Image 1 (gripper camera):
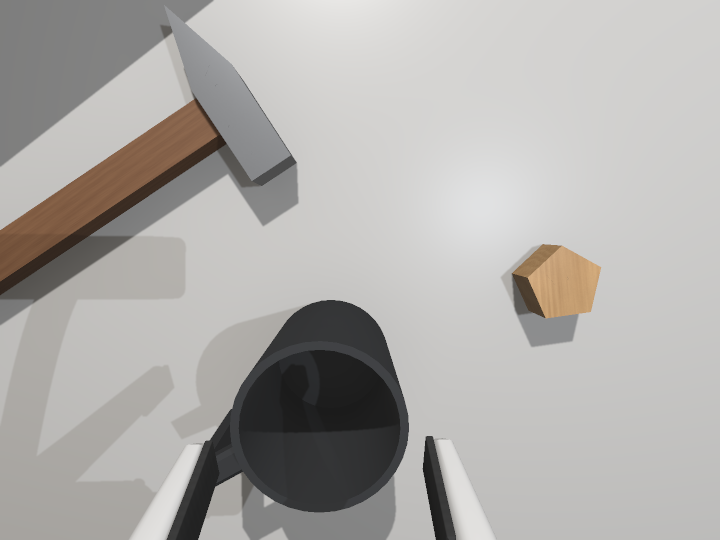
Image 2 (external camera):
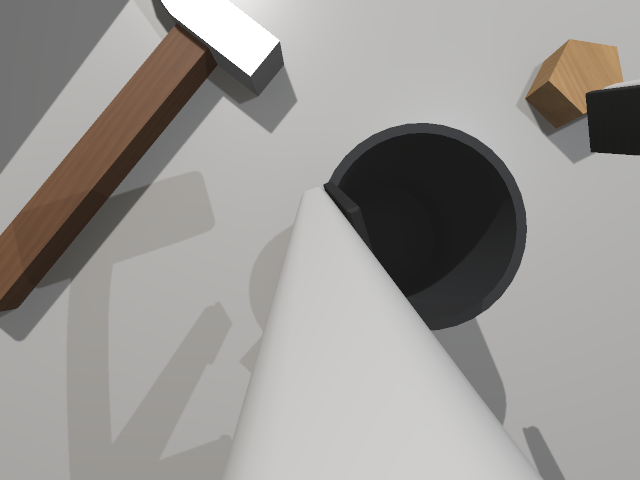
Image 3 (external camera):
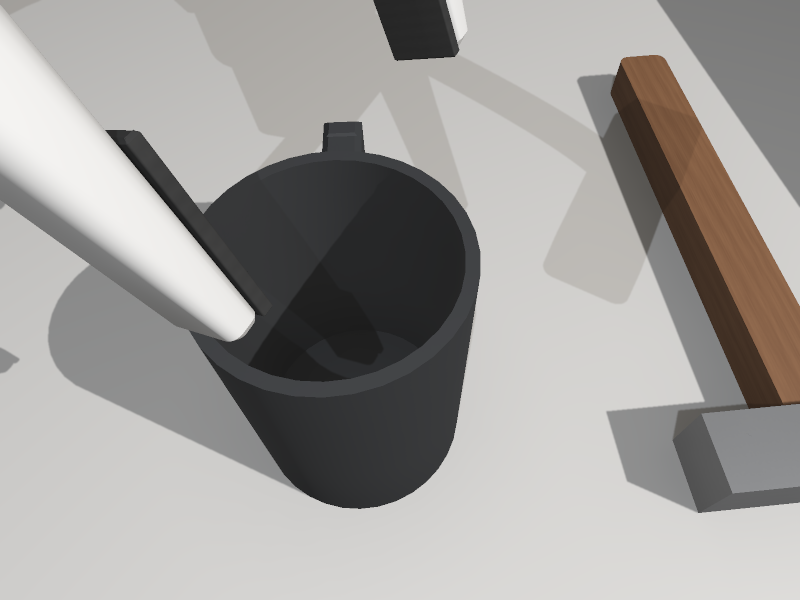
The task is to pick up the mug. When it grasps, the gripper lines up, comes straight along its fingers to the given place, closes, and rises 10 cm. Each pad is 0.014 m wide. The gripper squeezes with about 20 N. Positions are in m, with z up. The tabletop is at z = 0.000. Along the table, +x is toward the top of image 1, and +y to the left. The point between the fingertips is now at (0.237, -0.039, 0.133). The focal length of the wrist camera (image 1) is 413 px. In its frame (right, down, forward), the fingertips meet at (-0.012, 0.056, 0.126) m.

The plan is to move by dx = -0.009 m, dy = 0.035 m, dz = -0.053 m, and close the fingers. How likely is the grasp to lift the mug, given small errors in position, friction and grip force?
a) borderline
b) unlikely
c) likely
c

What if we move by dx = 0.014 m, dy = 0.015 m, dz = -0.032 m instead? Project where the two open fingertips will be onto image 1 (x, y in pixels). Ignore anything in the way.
(203, 375) and (371, 372)

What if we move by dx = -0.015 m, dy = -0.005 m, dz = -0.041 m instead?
(263, 436) and (418, 433)

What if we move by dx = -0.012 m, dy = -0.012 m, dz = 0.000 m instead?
(255, 494) and (460, 489)

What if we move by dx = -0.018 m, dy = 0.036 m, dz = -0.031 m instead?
(149, 458) and (316, 455)

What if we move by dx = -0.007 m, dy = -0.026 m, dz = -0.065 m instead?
(319, 394) and (455, 391)

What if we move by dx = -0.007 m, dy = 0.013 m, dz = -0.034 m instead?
(212, 427) and (375, 423)

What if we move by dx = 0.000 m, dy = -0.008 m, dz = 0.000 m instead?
(244, 456) and (451, 451)

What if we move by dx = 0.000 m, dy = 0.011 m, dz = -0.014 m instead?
(197, 434) and (385, 430)
